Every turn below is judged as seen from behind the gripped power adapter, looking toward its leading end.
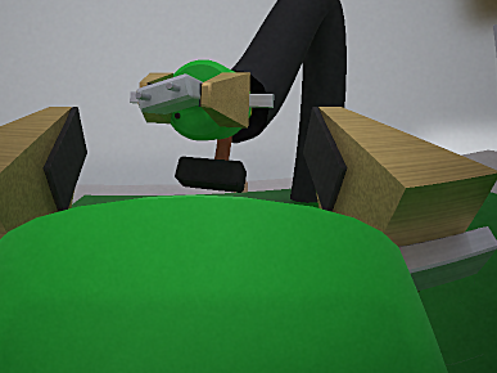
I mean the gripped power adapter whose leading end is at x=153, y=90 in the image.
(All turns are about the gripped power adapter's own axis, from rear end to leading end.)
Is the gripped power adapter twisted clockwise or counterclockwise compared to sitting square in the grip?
clockwise
